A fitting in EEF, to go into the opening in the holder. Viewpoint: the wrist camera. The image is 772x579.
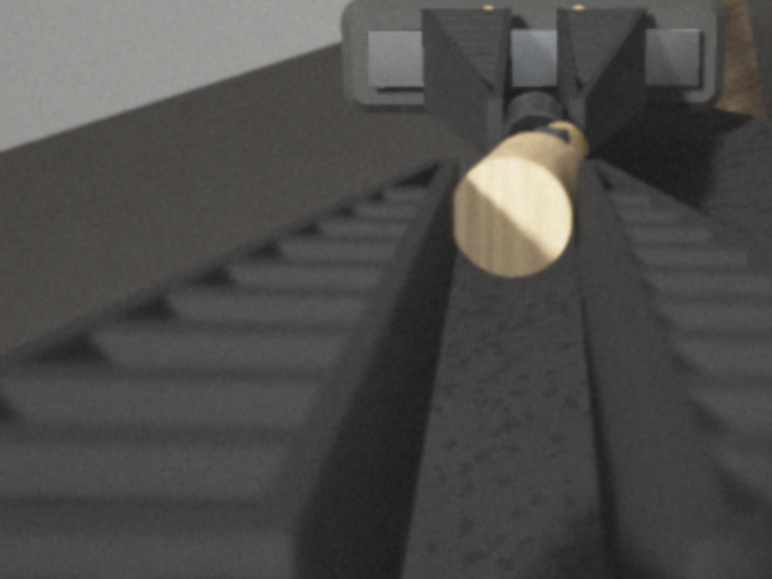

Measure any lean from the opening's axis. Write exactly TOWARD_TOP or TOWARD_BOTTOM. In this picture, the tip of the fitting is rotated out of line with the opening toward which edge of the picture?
TOWARD_BOTTOM
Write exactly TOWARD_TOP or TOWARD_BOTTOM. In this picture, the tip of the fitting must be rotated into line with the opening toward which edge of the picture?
TOWARD_TOP
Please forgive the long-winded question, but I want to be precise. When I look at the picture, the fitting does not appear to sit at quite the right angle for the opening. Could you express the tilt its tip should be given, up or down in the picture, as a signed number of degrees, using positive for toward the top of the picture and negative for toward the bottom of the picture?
+4°
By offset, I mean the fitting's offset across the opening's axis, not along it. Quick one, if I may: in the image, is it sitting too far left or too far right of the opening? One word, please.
right
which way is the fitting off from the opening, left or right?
right
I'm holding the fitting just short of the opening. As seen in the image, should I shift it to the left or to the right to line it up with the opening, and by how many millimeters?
To the left, 6.0 mm
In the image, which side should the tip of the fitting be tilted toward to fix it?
Left
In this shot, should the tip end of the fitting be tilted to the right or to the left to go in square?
It should be tilted to the left.
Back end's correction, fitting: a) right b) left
a
